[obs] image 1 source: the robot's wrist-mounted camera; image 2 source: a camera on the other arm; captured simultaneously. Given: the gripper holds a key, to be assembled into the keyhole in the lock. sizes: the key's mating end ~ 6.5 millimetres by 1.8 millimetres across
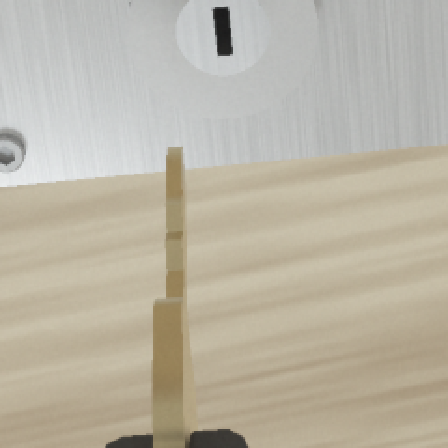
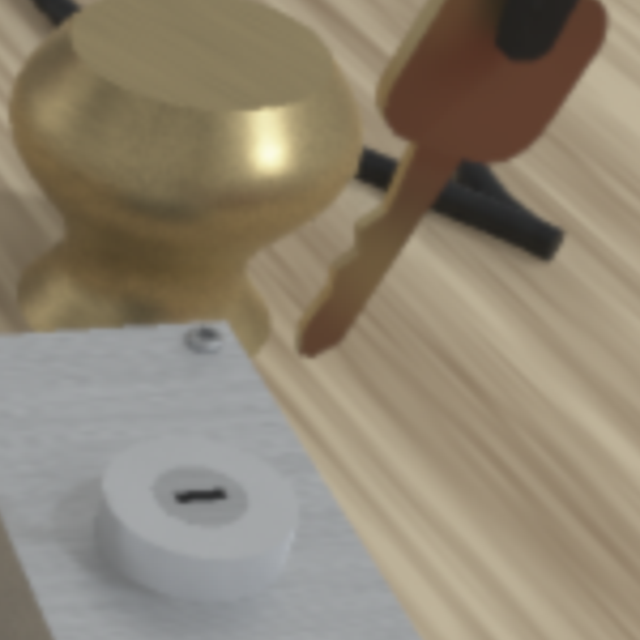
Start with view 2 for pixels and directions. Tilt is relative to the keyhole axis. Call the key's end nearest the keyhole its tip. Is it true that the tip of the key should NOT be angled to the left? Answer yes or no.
yes
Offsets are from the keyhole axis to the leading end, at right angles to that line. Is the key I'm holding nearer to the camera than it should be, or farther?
It's nearer than it should be.
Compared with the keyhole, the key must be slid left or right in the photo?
Left
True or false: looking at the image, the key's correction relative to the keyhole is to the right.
False
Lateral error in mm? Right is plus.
7.3 mm
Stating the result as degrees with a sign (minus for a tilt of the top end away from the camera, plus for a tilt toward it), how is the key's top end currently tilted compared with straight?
-8°
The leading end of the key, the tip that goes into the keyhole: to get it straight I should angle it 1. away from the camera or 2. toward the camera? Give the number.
1
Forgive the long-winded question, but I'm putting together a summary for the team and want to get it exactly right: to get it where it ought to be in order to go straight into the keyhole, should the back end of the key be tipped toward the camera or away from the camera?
Toward
